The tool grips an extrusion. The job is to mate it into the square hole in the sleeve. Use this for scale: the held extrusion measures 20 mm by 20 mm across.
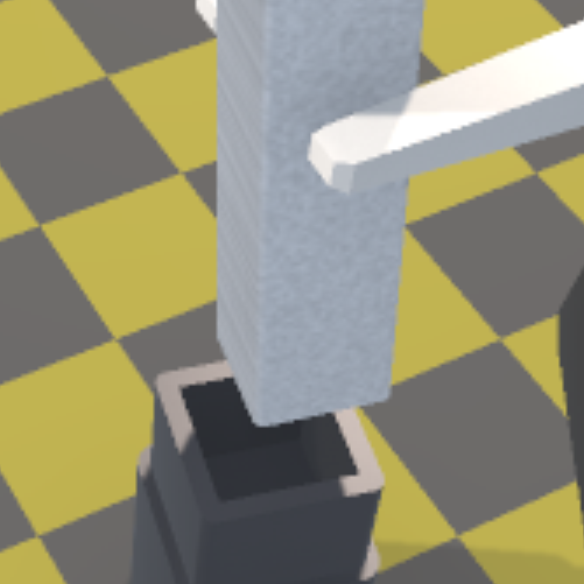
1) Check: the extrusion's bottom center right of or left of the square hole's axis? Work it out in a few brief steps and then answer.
Bottom at (301,363), square hole at (267,429)
Gap along the axis ≈ 12.2 mm
Pushed straight in, it lands at (293,414)
Its miss has a component of 23.4 px right
Scale that way ≈ 6.85 px/mm
Offset = 23.4 / 6.85 = 3.4 mm
Answer: Right
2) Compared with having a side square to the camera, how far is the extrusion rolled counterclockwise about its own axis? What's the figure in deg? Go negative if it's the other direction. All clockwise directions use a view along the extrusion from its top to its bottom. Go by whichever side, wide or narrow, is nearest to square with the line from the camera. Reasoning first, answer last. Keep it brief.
Across its bottom, its midline runs from (234,378) to (367,349)
Square to the camera, that would run from (231,360) to (372,367)
So it's rolled about 21° counterclockwise
Answer: 21
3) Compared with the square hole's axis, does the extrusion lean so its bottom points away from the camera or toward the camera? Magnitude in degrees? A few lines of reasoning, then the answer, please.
Bottom at (301,363)
50 mm back along its center line: (313,87)
If it were straight, that would be at (341,113)
The difference has a component of 24.7 px away from the camera
At about 5.52 px/mm, that's 24.7 / 5.52 = 4.5 mm
Its top leans asin(4.5 / 50) = 5° that way, so its bottom points toward the camera
Answer: Toward, 5 degrees
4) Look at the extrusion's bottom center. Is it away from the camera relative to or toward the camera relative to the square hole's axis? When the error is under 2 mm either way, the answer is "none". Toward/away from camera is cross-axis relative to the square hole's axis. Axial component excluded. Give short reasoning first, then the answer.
Bottom at (301,363), square hole at (267,429)
Gap along the axis ≈ 12.2 mm
Pushed straight in, it lands at (293,414)
Its miss has a component of 19.0 px away from the camera
Scale that way ≈ 5.45 px/mm
Offset = 19.0 / 5.45 = 3.5 mm
Answer: Away
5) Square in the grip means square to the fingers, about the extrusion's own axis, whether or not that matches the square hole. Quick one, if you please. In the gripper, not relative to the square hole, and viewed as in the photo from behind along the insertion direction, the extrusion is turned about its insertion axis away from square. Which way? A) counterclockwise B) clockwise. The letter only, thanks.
B
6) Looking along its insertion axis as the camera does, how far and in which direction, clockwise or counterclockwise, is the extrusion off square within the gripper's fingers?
It's 13° clockwise off square in the fingers.
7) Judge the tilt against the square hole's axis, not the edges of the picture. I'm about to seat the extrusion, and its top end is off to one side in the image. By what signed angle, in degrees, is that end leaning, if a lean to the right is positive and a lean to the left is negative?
-4°
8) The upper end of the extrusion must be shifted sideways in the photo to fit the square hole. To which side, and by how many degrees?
Right, 4°
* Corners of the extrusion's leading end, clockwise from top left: (214,330), (344,303), (393,399), (256,428)
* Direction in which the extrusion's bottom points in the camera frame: [0.06, 0.75, 0.66]
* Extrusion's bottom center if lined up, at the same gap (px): (274,379)
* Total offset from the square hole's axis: 4.9 mm
